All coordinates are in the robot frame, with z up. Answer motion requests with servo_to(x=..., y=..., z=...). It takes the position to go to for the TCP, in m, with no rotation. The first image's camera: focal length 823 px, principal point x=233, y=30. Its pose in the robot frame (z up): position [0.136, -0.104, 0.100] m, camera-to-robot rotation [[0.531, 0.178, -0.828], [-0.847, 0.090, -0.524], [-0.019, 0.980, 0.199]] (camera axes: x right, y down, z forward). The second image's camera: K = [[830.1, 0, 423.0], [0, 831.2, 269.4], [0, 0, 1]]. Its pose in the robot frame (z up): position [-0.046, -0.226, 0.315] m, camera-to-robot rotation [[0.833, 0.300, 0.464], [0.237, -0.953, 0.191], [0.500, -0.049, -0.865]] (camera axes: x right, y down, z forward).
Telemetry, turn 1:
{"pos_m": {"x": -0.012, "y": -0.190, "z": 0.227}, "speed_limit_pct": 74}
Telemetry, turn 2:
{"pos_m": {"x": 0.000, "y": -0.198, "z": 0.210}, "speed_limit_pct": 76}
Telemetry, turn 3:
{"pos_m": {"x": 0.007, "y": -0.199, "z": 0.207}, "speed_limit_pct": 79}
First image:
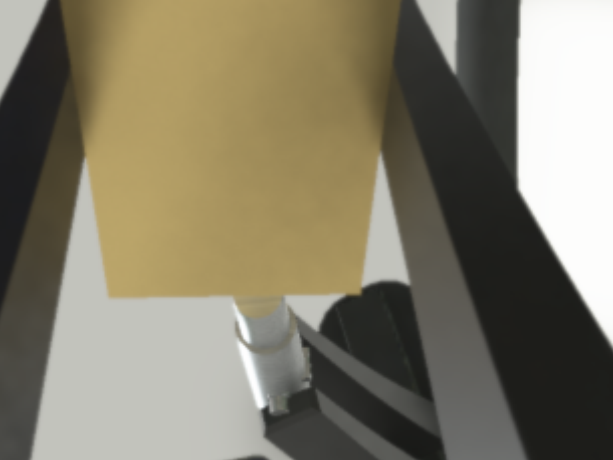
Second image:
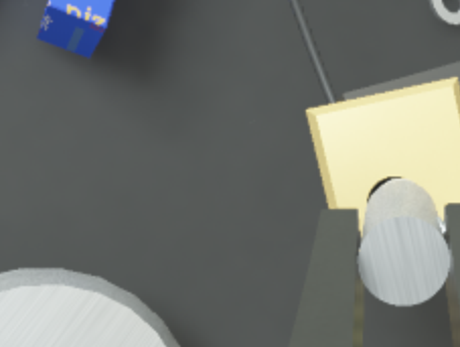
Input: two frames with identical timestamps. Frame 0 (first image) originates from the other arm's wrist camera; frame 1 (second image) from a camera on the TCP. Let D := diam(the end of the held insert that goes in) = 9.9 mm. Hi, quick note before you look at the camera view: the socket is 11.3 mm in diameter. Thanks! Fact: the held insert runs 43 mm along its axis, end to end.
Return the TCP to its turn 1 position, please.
servo_to(x=-0.012, y=-0.190, z=0.227)

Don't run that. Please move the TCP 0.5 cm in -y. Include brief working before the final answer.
Now at {"x": 0.007, "y": -0.199, "z": 0.207}
Move by {"x": 0.000, "y": -0.005, "z": 0.000}
x: 0.007 + 0.000 = 0.007
y: -0.199 - 0.005 = -0.204
z: 0.207 + 0.000 = 0.207
Final answer: servo_to(x=0.007, y=-0.204, z=0.207)
